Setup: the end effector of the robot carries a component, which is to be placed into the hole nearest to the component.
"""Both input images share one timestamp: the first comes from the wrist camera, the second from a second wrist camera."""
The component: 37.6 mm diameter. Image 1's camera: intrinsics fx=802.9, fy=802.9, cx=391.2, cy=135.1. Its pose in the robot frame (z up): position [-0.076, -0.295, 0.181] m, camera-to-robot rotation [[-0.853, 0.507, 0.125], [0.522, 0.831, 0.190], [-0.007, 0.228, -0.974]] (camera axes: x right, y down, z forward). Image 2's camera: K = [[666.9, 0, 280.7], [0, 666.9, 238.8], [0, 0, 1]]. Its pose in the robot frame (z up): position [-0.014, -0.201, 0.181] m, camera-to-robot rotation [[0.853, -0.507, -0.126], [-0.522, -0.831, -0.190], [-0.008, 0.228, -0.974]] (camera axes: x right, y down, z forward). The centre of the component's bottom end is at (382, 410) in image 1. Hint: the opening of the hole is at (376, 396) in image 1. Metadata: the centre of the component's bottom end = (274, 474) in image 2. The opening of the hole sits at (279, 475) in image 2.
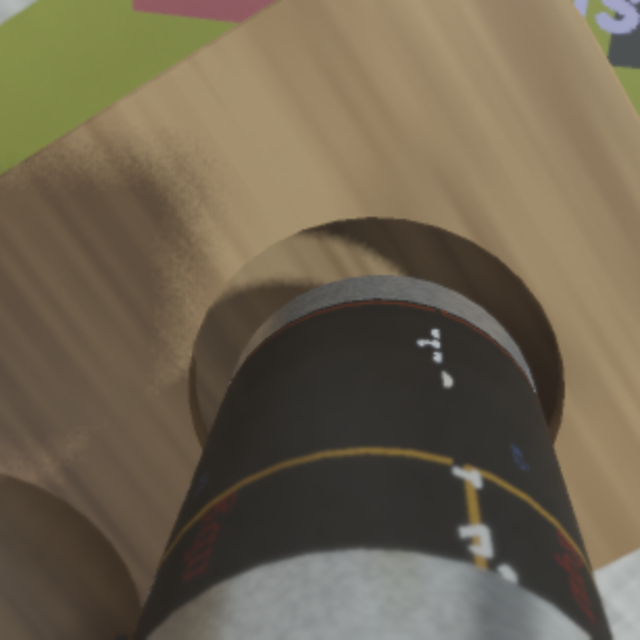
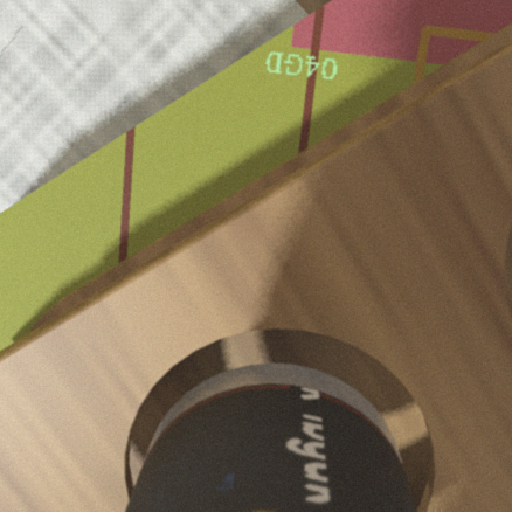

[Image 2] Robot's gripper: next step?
It's lined up and straight, so guide it straight in.
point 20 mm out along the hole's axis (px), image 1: (371, 503)
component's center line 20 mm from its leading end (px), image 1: (378, 523)
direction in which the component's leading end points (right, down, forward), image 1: [0.01, -0.23, 0.97]
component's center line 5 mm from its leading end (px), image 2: (273, 495)
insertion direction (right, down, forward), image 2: [0.01, -0.23, 0.97]
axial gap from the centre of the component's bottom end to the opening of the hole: 1.5 mm
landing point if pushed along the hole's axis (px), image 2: (274, 468)
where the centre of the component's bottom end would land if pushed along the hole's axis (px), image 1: (382, 403)
